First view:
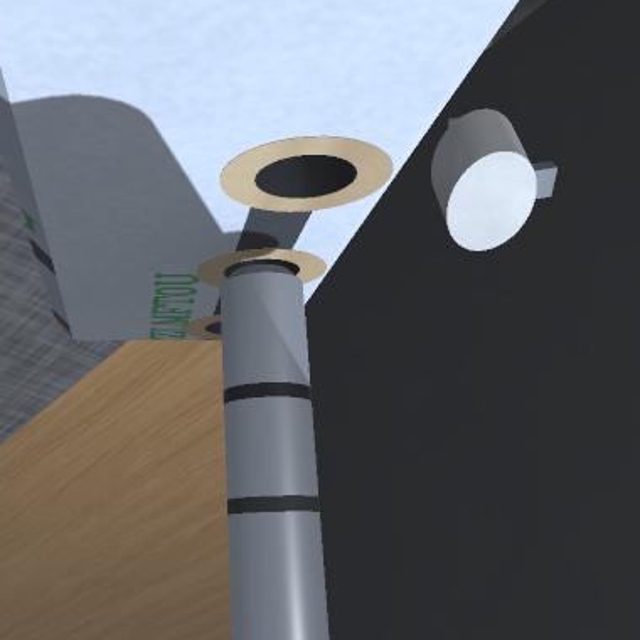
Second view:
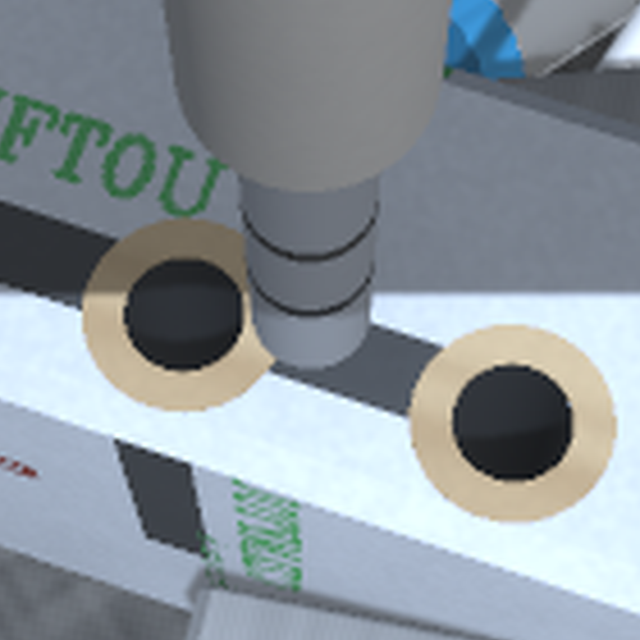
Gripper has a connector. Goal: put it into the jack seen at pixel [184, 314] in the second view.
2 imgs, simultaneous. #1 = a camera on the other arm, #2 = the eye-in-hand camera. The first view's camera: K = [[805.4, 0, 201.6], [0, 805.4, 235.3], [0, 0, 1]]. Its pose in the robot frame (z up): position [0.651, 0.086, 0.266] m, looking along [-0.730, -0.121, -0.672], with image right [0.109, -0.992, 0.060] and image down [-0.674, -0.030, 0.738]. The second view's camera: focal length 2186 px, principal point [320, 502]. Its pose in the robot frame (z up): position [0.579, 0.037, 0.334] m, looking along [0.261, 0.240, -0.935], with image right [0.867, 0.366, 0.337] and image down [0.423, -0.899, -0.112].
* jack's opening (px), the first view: [261, 271]
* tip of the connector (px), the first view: [260, 273]
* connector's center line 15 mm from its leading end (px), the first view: [271, 476]
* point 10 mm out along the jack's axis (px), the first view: [267, 387]
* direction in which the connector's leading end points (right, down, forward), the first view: [-0.02, -0.93, 0.36]
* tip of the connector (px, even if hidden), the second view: [311, 316]
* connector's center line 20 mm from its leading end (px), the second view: [309, 166]
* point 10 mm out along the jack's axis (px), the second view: [172, 247]
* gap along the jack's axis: 2.6 mm
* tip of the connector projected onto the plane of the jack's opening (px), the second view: [311, 332]
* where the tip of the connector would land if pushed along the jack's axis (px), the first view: [258, 242]
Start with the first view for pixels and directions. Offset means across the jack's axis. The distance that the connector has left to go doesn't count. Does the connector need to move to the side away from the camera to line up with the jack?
Yes
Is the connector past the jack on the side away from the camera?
No
